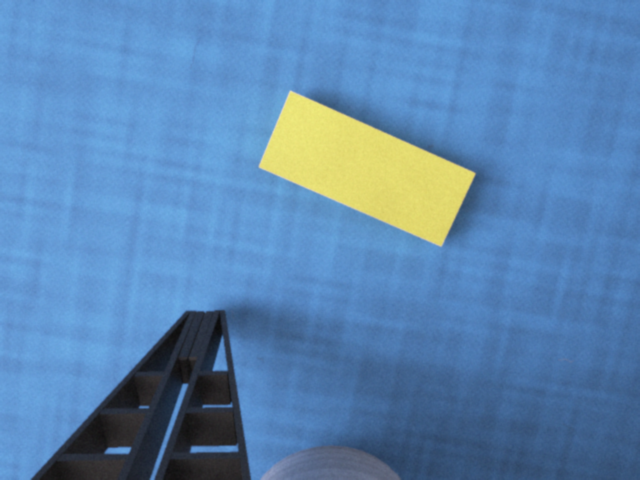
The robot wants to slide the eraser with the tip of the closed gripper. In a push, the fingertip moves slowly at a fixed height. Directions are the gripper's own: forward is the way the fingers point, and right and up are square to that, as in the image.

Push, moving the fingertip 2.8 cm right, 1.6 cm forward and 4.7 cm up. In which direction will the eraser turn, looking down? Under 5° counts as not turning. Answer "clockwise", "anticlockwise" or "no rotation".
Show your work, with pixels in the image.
The push goes from [207, 322] to [300, 144].
In the image, it goes mostly up.
The center of mass is at [365, 170].
The push's line passes left of the center of mass.
Pushing up, left of the center of mass, turns it clockwise.
Answer: clockwise

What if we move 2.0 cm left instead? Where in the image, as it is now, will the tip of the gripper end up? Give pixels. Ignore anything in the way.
[136, 323]
